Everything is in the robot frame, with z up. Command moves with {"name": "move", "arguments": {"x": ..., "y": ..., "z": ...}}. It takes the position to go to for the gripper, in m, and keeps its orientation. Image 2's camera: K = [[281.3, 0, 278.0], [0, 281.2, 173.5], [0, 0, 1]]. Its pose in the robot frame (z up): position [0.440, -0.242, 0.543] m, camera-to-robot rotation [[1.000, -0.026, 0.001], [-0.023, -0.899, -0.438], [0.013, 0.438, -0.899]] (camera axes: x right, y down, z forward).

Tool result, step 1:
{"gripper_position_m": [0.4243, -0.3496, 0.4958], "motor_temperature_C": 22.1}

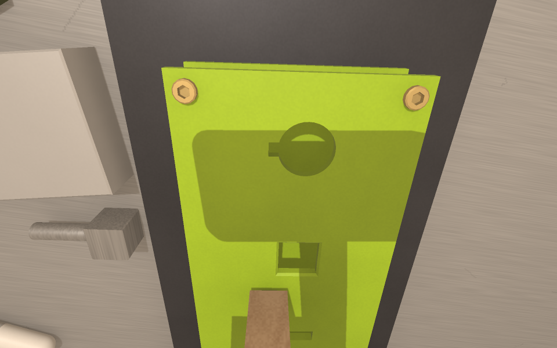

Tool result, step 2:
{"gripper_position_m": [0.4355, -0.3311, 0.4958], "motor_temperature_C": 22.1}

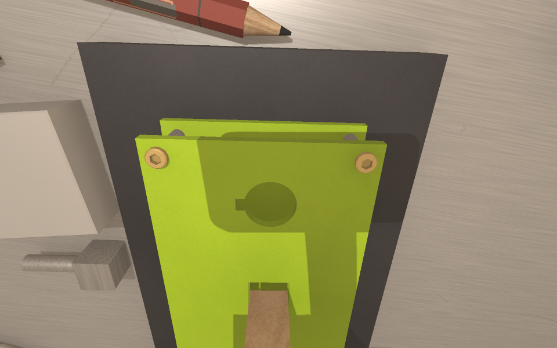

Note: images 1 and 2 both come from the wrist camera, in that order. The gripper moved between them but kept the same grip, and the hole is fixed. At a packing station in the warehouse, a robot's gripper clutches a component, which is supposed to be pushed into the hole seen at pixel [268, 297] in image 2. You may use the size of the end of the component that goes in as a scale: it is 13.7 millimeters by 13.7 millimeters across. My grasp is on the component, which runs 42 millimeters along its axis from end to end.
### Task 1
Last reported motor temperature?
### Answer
22.1 C
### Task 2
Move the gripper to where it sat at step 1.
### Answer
{"name": "move", "arguments": {"x": 0.4243, "y": -0.3496, "z": 0.4958}}
